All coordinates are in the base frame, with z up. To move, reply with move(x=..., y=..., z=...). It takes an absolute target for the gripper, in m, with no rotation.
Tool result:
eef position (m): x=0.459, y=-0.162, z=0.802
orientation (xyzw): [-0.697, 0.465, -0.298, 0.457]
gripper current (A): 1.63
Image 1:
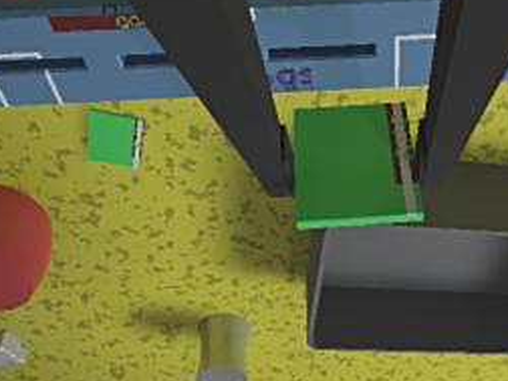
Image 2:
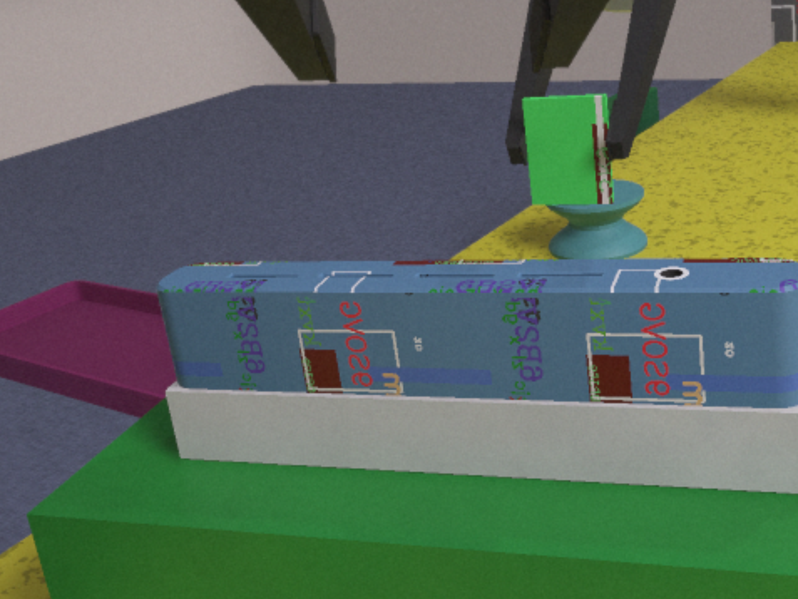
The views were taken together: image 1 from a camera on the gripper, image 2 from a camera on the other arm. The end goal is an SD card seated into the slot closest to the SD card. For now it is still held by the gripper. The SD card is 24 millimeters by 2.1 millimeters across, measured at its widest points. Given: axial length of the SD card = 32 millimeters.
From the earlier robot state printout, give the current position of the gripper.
x=0.459, y=-0.162, z=0.802
